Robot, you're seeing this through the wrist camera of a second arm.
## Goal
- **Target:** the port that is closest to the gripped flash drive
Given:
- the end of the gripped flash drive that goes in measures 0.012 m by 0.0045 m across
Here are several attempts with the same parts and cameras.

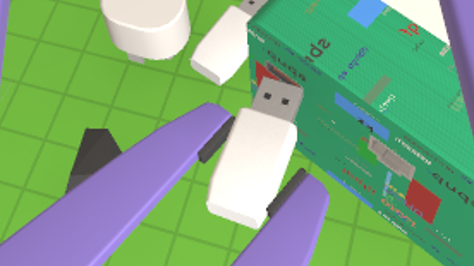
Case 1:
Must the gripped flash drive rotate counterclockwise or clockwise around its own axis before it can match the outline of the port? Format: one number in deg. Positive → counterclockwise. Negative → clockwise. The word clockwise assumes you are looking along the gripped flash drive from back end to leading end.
-3

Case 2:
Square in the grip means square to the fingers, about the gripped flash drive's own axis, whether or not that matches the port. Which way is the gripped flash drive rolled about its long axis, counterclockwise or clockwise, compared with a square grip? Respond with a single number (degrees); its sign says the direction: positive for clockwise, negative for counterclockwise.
0

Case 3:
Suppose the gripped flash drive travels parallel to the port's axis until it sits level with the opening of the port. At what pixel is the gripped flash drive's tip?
[290, 77]

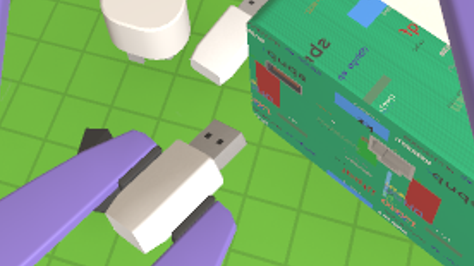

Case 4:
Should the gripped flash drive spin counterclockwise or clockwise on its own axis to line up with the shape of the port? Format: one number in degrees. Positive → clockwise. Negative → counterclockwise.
29

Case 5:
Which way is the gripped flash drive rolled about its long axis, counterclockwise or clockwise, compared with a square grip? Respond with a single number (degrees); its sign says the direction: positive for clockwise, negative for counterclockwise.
-29

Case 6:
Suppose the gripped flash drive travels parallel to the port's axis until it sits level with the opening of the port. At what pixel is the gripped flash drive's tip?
[283, 74]

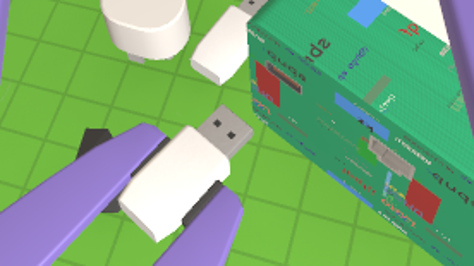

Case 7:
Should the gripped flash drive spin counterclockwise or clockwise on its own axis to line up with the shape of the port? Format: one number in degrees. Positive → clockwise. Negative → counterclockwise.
0

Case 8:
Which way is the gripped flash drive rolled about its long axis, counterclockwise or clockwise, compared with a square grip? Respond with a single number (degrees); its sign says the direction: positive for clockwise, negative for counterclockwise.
0

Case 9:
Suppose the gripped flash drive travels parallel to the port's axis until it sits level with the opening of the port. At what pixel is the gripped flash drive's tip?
[277, 77]

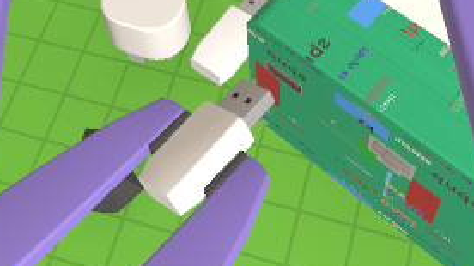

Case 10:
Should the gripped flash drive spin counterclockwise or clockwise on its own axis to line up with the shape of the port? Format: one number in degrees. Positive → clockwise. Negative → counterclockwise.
28

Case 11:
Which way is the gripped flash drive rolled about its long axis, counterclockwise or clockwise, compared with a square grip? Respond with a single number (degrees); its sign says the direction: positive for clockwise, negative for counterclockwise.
-20

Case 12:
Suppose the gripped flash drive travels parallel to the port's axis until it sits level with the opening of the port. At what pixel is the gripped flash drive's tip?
[283, 62]

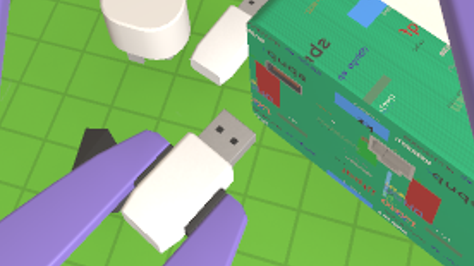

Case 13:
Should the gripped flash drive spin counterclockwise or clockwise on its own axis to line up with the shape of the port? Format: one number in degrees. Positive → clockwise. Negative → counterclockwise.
0

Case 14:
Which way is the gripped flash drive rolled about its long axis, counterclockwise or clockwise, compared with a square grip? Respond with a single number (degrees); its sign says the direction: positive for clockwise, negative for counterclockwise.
0

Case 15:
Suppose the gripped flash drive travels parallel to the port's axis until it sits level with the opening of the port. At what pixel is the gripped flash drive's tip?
[283, 77]

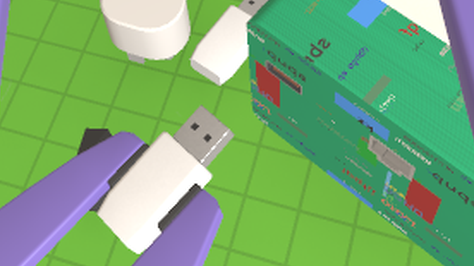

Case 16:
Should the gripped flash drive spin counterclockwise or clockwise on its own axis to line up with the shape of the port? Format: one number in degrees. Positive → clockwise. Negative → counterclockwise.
10

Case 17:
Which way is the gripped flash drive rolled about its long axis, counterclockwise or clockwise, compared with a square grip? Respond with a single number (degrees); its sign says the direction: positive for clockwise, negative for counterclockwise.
0

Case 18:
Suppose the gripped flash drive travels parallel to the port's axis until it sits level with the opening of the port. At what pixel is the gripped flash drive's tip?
[274, 59]

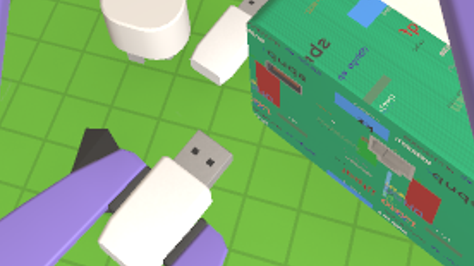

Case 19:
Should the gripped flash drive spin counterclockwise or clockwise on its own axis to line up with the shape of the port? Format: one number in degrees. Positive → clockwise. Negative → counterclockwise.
0

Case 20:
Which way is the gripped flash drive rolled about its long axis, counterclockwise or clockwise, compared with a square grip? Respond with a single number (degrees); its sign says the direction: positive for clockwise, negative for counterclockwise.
-9

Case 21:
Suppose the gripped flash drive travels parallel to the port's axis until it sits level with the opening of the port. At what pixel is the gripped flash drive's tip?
[282, 73]

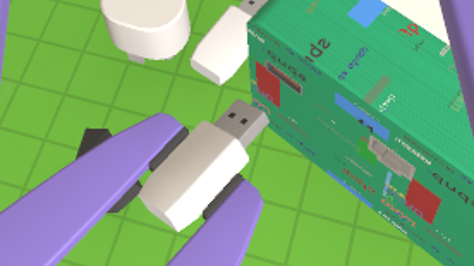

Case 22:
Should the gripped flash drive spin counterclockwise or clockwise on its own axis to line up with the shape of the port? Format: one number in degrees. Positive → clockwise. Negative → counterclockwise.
28

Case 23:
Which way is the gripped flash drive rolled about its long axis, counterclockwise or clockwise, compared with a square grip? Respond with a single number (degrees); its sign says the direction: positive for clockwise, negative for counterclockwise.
-30

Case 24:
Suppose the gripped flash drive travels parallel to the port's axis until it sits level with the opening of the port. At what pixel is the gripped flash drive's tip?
[280, 81]
